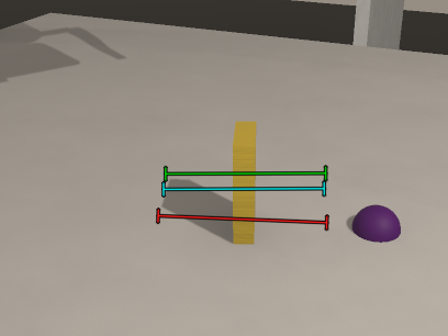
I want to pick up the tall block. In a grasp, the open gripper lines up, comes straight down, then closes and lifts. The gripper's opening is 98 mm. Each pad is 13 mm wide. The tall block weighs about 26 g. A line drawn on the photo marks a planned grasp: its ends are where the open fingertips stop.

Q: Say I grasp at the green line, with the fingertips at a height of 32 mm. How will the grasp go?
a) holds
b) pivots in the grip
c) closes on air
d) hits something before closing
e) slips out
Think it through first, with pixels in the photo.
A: Open fingertips: (165, 173) and (325, 173)
Way in: clear.
The fingers overlap it by 31 mm from their tips.
Width at the pads: 12 mm
Once gripped, the pads press on it head-on.
Weight: about 26 g
Center of mass: (244, 182), 11 mm horizontally from the middle of where it's gripped
The pads can hold that.
Answer: a
